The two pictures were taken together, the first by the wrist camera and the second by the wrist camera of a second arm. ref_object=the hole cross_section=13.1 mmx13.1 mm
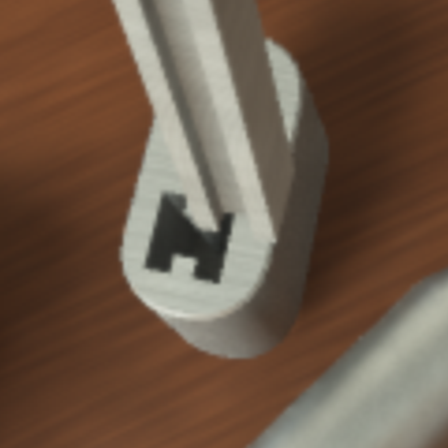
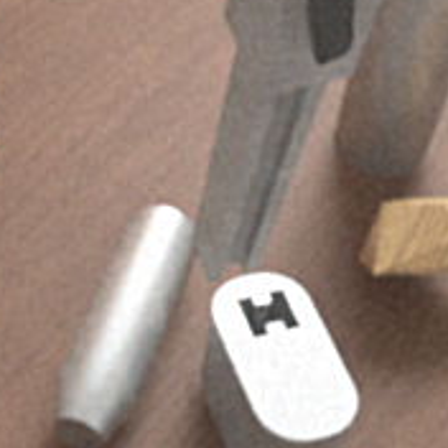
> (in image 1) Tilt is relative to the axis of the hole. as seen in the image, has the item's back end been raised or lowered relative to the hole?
it's been raised.
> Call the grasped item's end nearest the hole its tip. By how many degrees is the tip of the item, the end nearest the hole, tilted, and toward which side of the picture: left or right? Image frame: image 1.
3° to the left
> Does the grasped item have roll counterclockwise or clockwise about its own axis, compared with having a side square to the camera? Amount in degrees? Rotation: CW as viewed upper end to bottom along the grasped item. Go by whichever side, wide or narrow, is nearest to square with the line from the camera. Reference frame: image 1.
clockwise, 29°
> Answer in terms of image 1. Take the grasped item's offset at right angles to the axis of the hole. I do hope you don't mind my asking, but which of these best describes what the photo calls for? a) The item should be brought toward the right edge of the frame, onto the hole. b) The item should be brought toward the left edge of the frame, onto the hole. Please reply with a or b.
b
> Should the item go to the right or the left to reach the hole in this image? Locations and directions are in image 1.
The left
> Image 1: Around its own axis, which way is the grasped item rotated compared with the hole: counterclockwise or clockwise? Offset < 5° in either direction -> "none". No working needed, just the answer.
none
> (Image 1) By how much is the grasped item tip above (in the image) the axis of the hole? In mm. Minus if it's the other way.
-3.2
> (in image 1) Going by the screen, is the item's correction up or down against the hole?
The correction is up on the screen.
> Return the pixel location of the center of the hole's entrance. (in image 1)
[190, 236]
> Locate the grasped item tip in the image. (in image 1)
[246, 198]
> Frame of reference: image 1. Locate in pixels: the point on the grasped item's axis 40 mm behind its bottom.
[197, 33]
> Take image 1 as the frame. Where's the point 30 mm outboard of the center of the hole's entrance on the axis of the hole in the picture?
[140, 176]
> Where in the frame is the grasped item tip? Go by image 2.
[224, 254]
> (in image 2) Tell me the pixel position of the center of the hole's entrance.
[268, 313]
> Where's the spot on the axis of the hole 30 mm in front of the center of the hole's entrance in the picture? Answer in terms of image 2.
[289, 225]
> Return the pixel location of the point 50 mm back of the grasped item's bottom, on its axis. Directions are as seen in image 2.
[271, 97]
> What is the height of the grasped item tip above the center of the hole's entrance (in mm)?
26.0 mm
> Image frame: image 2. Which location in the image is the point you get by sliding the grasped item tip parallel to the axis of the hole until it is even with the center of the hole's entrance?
[212, 328]
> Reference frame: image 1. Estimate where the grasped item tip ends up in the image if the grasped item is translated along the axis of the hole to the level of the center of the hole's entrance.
[279, 249]
